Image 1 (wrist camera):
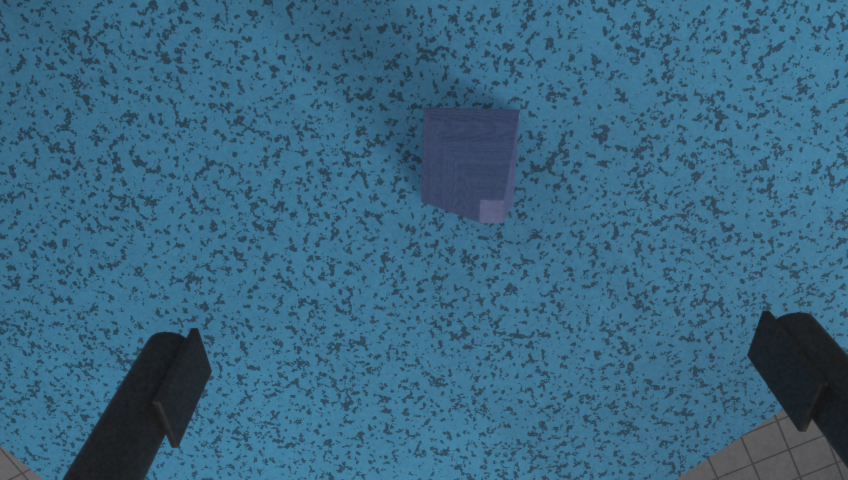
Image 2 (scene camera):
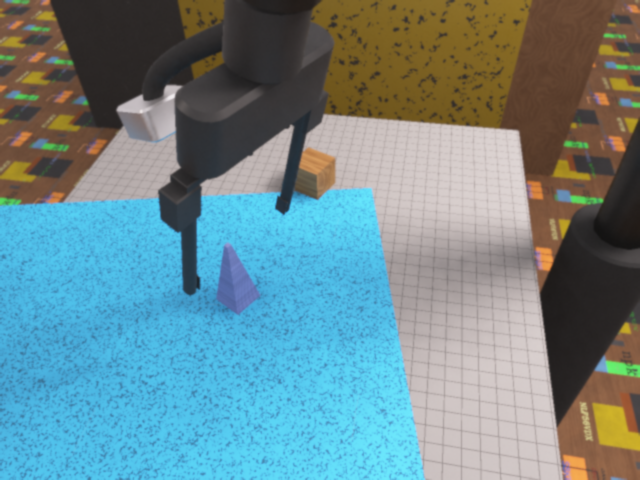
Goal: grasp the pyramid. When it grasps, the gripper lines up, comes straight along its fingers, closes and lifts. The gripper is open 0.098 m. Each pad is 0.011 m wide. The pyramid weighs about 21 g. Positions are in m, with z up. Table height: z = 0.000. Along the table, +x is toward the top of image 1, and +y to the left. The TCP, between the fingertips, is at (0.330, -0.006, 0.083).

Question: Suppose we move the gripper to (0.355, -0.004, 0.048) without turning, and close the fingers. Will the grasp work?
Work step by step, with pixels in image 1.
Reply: Open fingertips: (243, 178) and (678, 162)
Their height above the table: 0.048 m
Way in: clear.
The fingers overlap it by 0.022 m from their tips.
Width at the pads: 0.012 m
Once gripped, the pads press on it about 10° from head-on.
Weight: about 21 g
Center of mass: (473, 168)
The pads can hold that.
Answer: Yes.

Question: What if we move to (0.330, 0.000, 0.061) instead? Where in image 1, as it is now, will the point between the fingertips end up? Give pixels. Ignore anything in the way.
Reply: (440, 293)

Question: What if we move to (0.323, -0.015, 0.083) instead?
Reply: (527, 379)
